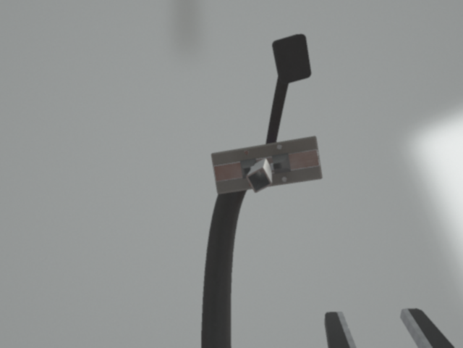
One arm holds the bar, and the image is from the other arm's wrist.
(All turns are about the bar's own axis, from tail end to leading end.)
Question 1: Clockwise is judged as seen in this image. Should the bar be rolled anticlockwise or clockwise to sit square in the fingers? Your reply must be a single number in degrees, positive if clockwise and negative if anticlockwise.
19
